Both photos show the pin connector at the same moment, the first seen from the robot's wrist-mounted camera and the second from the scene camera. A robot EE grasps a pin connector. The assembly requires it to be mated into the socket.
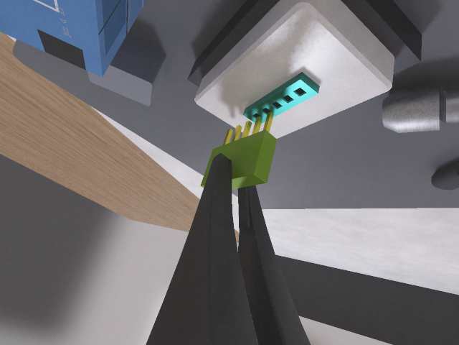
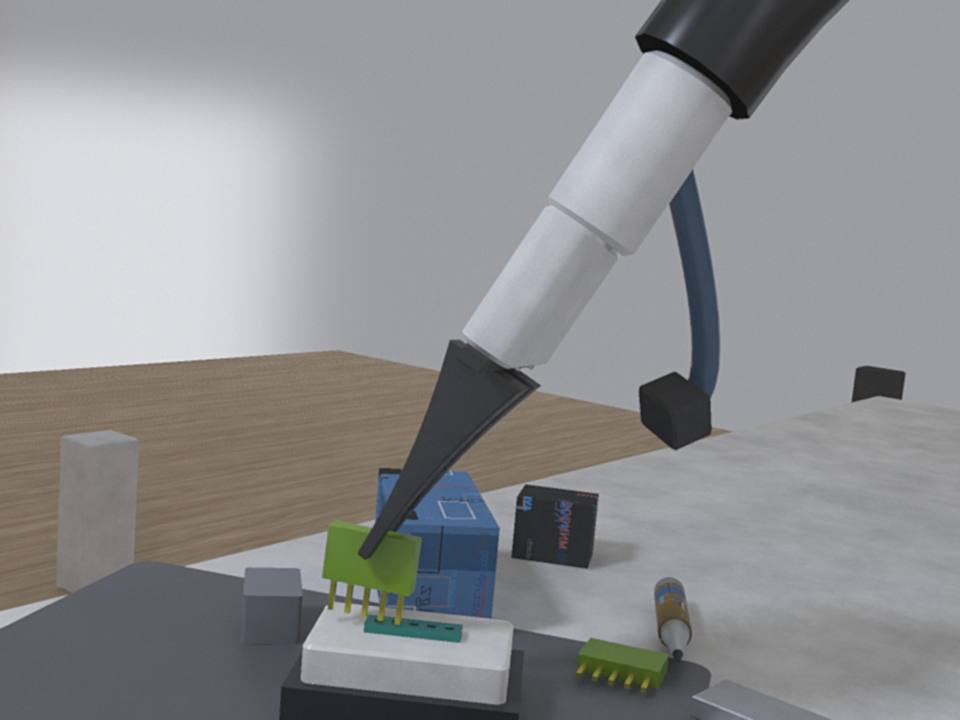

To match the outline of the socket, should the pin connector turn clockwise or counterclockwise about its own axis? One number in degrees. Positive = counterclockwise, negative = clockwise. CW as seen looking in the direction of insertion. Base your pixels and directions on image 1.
+9
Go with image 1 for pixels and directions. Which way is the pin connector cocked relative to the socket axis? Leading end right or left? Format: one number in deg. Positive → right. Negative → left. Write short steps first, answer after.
Leading end at (249, 122)
30 mm back along its center line: (235, 168)
If it were straight, that would be at (234, 169)
The difference has a component of 0.5 px right
At about 1.92 px/mm, that's 0.5 / 1.92 = 0.3 mm
Its rear end leans asin(0.3 / 30) = 1° that way, so its leading end points left
=> -1
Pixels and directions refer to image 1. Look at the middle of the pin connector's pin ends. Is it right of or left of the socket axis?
Left
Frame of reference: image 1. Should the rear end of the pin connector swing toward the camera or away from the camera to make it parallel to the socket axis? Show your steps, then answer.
Leading end at (249, 122)
30 mm back along its center line: (235, 168)
If it were straight, that would be at (234, 169)
The difference has a component of 1.3 px toward the camera
At about 0.76 px/mm, that's 1.3 / 0.76 = 1.7 mm
Its rear end leans asin(1.7 / 30) = 3° that way, so its leading end points away from the camera
=> Away
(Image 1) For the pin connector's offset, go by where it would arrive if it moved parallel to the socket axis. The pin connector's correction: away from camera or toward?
Toward the camera.
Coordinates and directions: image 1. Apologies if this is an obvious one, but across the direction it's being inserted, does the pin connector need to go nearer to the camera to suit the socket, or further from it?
nearer
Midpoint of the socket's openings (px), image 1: (276, 105)
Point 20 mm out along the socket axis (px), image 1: (267, 139)
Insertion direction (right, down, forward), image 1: [0.27, -0.88, 0.38]
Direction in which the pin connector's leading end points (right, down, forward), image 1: [0.26, -0.86, 0.43]
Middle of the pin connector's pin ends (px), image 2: (363, 616)
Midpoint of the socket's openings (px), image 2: (414, 624)
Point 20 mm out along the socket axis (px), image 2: (417, 581)
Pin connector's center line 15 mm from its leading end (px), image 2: (368, 584)
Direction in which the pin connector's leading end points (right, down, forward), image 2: [-0.14, 0.98, 0.12]
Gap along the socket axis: 1.0 mm
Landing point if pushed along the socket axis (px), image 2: (363, 618)
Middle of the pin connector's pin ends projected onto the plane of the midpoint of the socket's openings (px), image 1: (249, 120)
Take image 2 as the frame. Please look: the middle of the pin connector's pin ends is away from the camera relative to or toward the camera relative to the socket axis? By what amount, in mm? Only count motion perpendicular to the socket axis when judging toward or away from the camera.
2.9 mm away
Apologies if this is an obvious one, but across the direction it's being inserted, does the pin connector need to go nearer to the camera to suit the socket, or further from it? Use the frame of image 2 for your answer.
nearer
